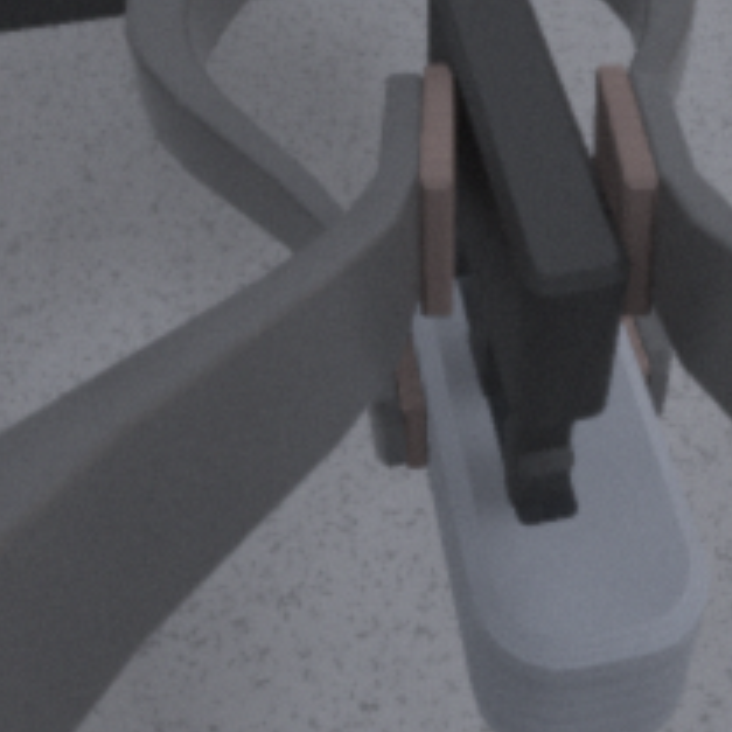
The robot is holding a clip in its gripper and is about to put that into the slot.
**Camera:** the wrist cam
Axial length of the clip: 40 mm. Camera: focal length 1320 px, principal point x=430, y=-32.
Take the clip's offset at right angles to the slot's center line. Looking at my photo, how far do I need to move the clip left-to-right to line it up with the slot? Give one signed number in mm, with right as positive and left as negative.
+1 mm
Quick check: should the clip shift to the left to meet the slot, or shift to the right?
It should shift to the right.
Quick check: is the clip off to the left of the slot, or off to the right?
It's off to the left.
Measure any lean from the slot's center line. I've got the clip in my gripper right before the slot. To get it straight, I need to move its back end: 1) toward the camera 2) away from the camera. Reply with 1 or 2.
2
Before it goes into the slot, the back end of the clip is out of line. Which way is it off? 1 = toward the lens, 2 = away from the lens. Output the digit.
1
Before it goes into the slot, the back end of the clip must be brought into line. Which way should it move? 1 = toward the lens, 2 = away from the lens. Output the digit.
2
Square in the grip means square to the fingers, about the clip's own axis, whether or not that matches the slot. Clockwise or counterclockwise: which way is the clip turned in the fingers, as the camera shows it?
counterclockwise
